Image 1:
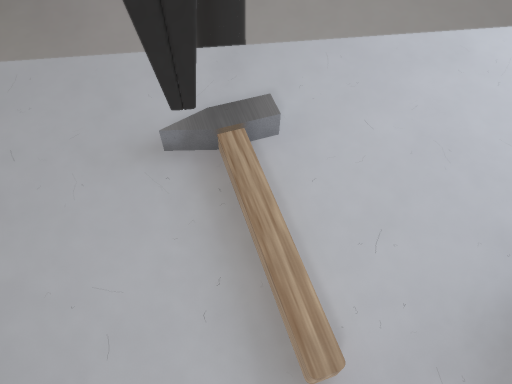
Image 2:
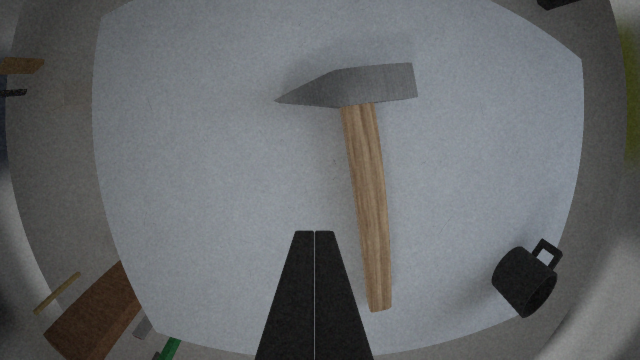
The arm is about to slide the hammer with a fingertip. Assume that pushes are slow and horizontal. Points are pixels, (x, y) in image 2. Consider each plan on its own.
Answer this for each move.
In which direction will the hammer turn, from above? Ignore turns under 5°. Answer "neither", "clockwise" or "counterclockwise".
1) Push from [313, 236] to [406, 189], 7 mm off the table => counterclockwise
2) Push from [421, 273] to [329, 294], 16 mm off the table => clockwise
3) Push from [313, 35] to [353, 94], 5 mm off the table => neither
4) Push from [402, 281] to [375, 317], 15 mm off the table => neither
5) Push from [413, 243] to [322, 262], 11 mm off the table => clockwise
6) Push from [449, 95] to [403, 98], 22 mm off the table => neither
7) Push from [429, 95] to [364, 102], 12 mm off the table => neither
